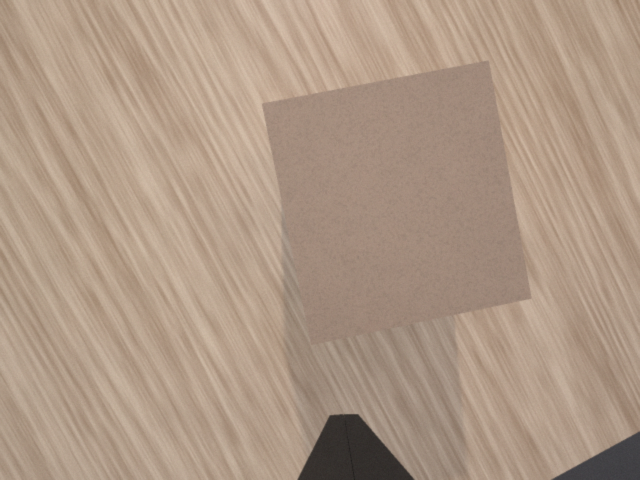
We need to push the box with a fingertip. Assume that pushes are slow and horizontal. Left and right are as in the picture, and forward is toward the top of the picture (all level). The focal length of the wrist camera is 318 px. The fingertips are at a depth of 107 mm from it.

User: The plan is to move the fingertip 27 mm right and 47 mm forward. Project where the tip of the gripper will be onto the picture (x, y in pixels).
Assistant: (424, 278)

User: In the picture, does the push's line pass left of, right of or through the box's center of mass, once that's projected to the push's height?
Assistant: Right of it

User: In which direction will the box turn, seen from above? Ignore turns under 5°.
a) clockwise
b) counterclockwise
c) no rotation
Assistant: b

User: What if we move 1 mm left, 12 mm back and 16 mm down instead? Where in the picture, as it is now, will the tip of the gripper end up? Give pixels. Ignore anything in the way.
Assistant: (335, 424)

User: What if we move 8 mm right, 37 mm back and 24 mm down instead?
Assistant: (355, 472)

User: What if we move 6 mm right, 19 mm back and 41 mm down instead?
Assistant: (347, 407)
